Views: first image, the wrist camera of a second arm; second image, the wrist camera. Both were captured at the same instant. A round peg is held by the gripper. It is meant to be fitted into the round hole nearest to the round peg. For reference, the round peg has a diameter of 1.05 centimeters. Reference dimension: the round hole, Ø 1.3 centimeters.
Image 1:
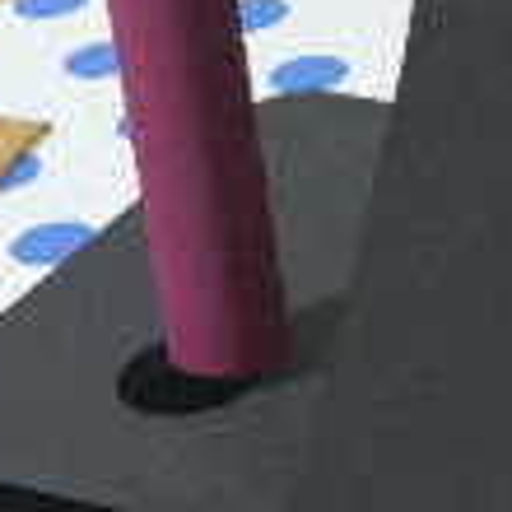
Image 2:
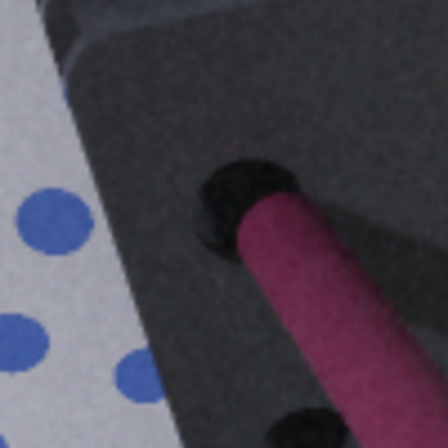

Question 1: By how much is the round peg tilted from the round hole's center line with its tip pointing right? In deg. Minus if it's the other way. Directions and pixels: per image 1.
-3
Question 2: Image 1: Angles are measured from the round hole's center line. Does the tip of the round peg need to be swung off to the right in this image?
Yes.
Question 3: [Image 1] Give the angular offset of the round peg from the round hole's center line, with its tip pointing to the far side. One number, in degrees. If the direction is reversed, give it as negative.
-4
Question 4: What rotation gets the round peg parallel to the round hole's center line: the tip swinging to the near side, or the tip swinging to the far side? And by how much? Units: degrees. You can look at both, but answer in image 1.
far side, 4°
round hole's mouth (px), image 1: (191, 373)
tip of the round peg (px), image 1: (231, 346)
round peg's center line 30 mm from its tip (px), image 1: (176, 22)
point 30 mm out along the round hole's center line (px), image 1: (117, 64)
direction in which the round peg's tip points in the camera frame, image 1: [0.03, 0.83, 0.55]
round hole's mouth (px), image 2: (251, 212)
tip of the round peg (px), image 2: (282, 236)
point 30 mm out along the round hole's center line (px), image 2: (320, 358)
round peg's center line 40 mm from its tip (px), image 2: (417, 431)
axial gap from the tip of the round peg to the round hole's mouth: 2 mm
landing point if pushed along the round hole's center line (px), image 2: (278, 229)
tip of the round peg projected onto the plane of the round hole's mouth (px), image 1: (235, 363)
